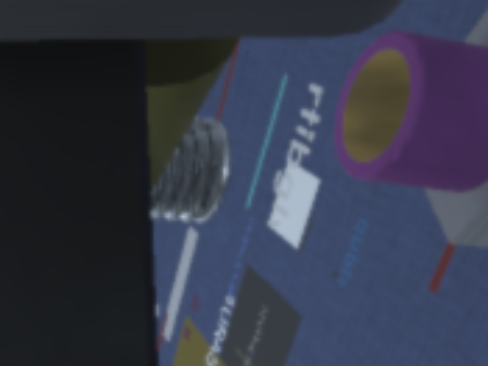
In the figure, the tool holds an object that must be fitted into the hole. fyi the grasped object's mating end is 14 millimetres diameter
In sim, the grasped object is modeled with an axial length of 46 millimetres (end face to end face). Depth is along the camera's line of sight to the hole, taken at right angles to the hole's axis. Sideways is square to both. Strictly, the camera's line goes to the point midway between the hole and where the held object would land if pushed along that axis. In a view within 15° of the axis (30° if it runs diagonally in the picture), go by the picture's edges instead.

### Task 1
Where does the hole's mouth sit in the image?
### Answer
[374, 106]
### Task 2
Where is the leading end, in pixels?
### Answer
[210, 172]
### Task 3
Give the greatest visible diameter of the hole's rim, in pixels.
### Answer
117
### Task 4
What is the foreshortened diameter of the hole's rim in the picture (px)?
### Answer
60
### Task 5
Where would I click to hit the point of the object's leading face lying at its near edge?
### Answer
[231, 178]
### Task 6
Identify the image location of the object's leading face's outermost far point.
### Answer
[190, 167]
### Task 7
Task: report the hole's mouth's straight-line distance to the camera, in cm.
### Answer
13.0 cm
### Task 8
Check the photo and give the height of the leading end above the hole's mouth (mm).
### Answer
22.8
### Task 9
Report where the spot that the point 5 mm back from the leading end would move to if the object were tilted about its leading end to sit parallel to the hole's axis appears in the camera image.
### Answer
[176, 168]
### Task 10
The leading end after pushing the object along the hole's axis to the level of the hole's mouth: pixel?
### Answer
[355, 190]
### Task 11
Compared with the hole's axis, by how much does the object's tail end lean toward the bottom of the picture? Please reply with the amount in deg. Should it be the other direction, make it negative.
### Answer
1
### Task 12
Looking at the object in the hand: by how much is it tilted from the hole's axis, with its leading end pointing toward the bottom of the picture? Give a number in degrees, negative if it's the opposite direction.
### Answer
-1
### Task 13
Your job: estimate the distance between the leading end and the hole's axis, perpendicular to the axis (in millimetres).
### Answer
11.4
